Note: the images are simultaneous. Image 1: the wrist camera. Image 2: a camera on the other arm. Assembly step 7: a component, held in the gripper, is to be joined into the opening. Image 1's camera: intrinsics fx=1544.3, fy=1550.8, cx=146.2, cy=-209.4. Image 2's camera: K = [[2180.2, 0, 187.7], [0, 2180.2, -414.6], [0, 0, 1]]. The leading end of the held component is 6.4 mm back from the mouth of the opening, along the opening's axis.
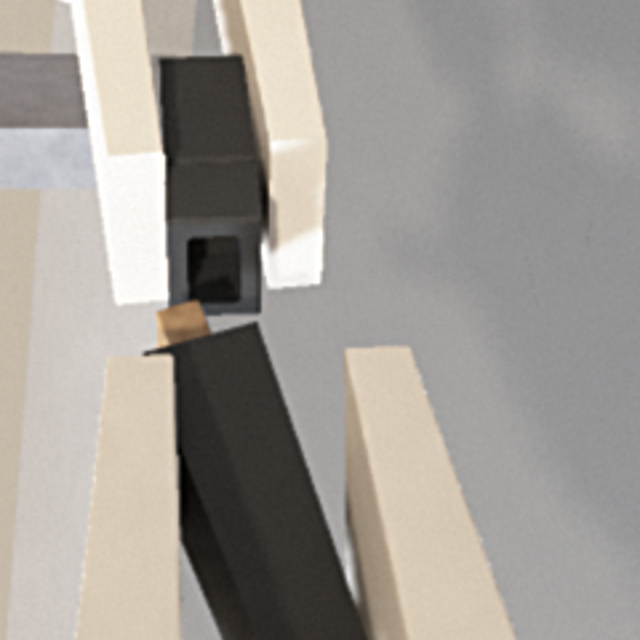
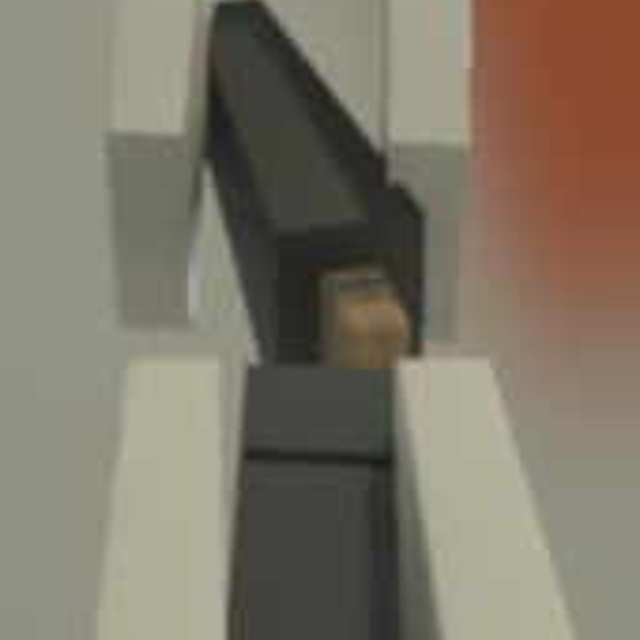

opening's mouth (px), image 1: (214, 270)
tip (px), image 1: (177, 331)
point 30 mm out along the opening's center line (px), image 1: (236, 580)
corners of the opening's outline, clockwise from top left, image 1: (185, 237), (241, 235), (242, 303), (188, 305)
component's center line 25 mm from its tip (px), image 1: (282, 604)
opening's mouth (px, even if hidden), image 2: (318, 445)
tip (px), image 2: (378, 378)
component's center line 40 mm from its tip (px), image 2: (234, 69)
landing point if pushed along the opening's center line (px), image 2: (379, 454)
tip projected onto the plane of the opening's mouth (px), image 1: (175, 275)

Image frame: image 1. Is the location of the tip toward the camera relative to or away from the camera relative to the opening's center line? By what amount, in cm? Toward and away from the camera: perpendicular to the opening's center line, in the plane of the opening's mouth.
away, 0.04 cm

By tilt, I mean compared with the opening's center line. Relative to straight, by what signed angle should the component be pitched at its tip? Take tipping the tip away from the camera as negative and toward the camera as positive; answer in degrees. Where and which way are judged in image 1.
-5°

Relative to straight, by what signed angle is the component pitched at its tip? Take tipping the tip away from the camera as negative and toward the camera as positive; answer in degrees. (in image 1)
+5°

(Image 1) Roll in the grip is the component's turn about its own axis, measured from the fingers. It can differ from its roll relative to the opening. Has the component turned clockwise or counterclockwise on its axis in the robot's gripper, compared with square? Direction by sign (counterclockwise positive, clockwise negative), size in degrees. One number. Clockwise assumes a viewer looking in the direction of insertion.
-1

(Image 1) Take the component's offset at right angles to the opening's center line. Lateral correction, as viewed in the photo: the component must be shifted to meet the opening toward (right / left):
Right
